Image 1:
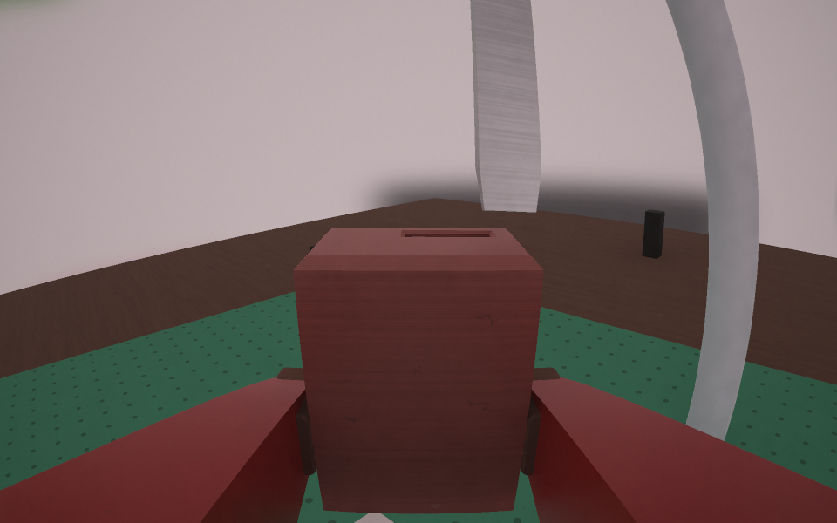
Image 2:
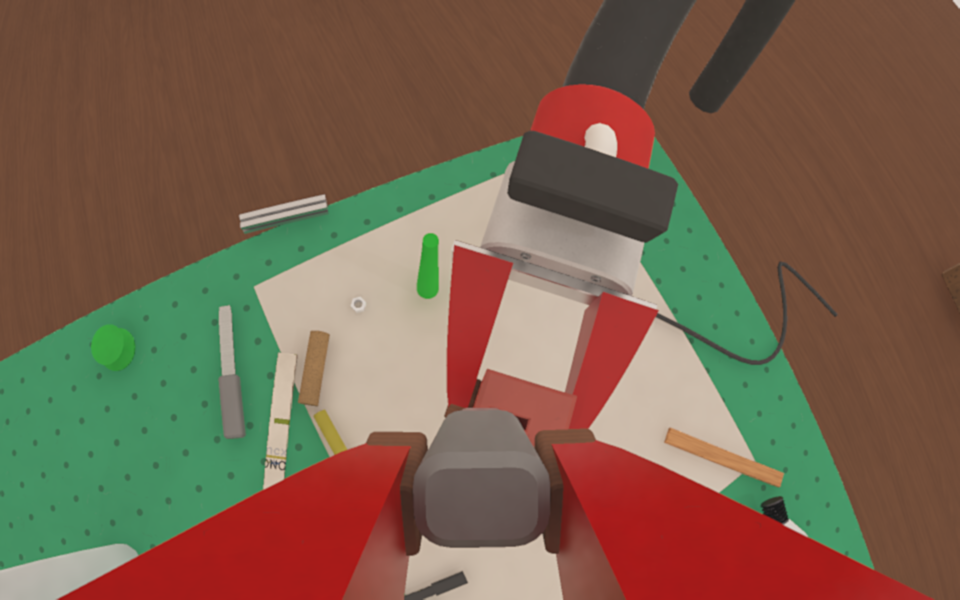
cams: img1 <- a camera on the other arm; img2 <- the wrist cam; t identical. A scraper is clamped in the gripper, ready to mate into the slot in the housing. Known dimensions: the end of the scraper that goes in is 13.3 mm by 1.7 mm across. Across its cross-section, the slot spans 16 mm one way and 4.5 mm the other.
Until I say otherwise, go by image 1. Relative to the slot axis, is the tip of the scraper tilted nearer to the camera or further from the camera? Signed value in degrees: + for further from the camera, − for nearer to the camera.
-14
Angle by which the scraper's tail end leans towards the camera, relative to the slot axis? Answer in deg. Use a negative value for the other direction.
-14
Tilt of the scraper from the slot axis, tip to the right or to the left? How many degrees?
right, 2°
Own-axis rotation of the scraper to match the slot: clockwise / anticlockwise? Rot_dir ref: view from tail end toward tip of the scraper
clockwise
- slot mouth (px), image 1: [448, 233]
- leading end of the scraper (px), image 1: [510, 211]
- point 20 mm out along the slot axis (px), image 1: [449, 124]
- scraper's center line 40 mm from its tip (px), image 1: [502, 16]
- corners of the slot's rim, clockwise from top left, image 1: [404, 230], [489, 231], [492, 236], [404, 236]
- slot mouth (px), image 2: [508, 418]
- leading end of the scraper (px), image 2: [480, 409]
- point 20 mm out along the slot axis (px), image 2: [514, 412]
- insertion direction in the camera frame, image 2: [-0.07, 0.32, 0.94]
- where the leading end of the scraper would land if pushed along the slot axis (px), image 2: [479, 410]
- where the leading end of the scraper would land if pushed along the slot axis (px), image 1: [509, 233]
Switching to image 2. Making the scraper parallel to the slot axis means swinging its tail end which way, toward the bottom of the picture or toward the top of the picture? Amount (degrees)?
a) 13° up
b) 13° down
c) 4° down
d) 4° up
a
